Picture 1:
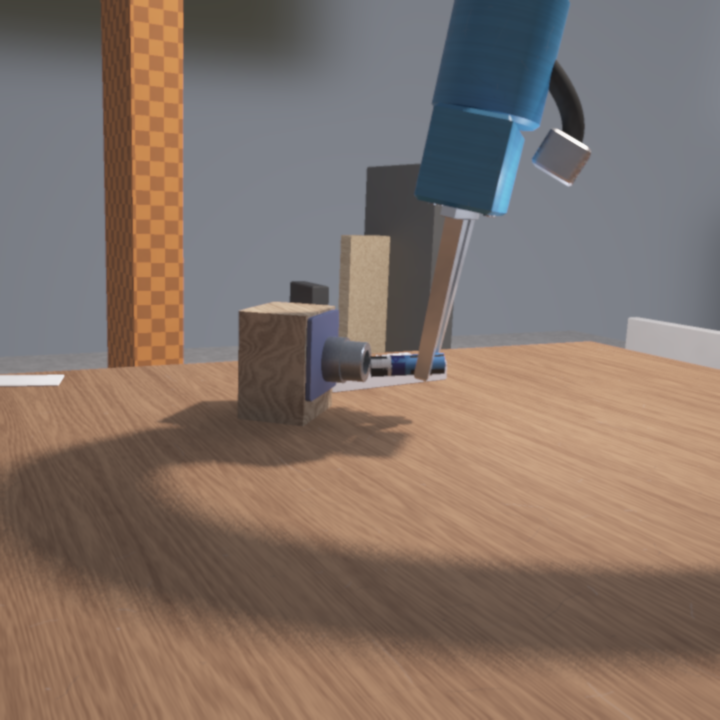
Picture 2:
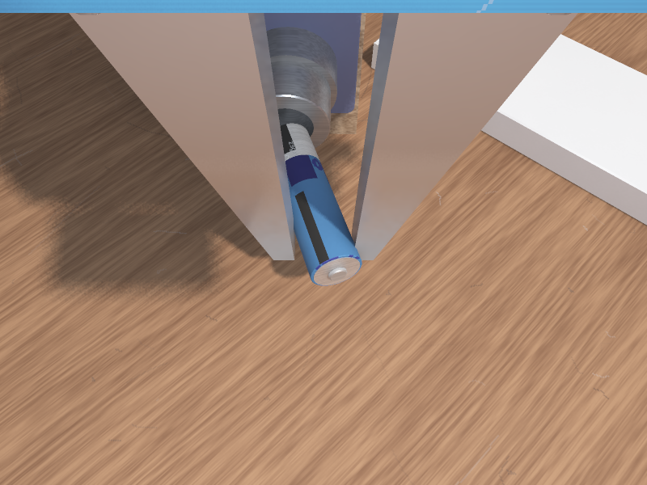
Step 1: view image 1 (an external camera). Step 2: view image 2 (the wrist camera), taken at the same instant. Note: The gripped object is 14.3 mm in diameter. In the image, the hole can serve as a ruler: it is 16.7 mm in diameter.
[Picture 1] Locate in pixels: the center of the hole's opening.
(366,362)

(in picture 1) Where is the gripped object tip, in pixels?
(370,366)

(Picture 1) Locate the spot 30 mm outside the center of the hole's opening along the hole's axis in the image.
(409,366)

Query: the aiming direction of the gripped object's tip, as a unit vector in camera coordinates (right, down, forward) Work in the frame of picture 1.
[-1.00, 0.04, -0.04]

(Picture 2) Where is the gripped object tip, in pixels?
(286,140)

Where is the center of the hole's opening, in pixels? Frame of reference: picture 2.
(287,127)

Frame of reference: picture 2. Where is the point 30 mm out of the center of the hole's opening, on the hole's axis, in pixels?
(281,208)

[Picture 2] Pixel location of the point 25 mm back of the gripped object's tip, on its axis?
(309,200)

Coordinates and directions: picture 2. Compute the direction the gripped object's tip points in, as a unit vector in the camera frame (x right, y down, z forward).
[-0.30, -0.80, 0.52]

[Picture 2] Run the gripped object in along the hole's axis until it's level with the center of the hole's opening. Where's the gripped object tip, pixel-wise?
(287,133)

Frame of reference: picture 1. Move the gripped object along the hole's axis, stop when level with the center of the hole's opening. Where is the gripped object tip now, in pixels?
(366,366)

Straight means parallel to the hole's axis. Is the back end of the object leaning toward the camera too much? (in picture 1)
No

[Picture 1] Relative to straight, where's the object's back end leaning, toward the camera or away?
It's leaning away from the camera.

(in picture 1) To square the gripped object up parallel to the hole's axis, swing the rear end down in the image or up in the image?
Down

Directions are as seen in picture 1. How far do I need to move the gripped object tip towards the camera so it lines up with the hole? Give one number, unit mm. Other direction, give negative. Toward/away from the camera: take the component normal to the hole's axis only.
+0.4

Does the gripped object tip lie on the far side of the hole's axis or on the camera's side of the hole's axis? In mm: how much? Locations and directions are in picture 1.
Far side, 0.4 mm

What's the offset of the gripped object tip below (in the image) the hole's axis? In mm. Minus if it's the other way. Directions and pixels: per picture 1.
+2.6
